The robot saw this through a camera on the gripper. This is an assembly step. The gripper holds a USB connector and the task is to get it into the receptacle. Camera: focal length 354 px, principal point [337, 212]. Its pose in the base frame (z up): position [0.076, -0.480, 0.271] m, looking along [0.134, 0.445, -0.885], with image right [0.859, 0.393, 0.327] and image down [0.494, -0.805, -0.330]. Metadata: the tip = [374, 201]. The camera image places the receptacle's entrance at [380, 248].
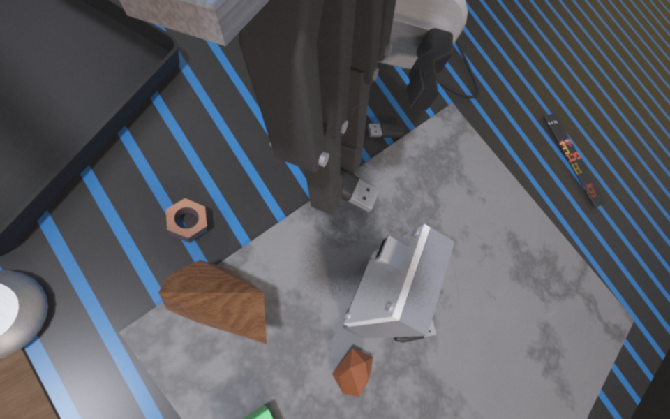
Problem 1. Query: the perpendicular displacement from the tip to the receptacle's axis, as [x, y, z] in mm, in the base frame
[0.0, -0.3, -43.9]

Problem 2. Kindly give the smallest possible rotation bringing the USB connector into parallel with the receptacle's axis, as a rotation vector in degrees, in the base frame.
[0, 2, -1]

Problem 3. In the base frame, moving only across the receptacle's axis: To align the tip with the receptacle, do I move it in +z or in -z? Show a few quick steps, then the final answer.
Move down in the image ≈ 20.9 mm, along [0.00, -0.88, -0.47]
Move away from the camera ≈ 38.6 mm, along [0.00, 0.47, -0.88]
z: 20.9 × -0.47 + 38.6 × -0.88 = -43.8 mm
Answer: -z

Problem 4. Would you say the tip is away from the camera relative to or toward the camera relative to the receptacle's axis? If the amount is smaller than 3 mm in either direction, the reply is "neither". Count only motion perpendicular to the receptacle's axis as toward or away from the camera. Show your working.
Tip at [374, 201], receptacle at [380, 248]
Gap along the axis ≈ 26.8 mm
Pushed straight in, it lands at [418, 227]
Its miss has a component of 21.6 px toward the camera
Scale that way ≈ 0.56 px/mm
Offset = 21.6 / 0.56 = 38.6 mm
Answer: Toward

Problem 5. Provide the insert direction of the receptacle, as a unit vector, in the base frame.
[1.00, 0.00, 0.00]

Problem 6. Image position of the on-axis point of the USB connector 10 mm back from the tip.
[357, 191]

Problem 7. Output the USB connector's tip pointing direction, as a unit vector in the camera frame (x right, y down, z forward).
[0.88, 0.46, 0.12]

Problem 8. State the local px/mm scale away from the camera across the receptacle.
0.5

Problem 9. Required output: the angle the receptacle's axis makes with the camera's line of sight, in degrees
73°

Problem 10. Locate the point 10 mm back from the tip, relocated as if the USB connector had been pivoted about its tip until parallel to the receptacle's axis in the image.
[357, 191]

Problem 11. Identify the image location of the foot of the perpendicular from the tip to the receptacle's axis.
[344, 227]
